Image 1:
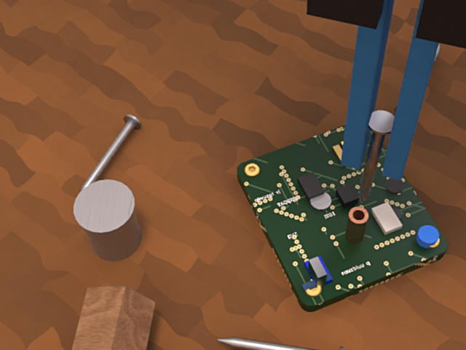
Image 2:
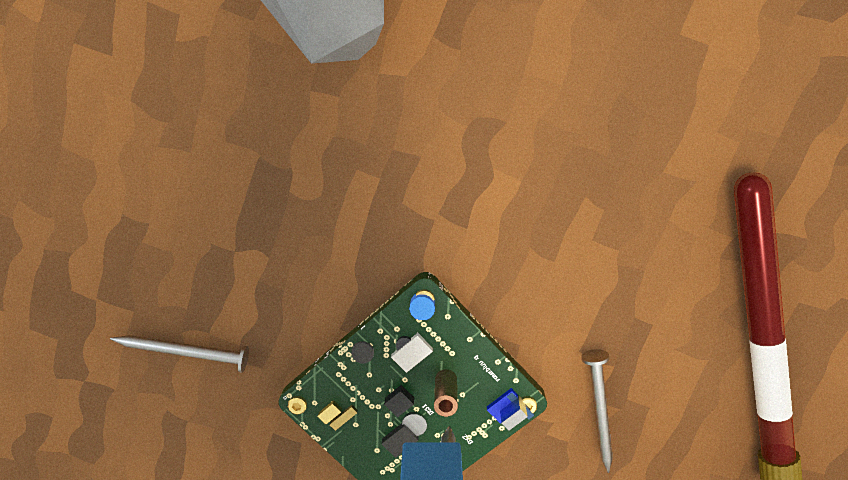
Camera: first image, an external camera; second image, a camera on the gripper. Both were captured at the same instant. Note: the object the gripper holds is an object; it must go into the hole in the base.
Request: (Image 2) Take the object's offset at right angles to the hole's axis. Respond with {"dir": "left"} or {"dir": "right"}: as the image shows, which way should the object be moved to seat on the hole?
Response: {"dir": "left"}
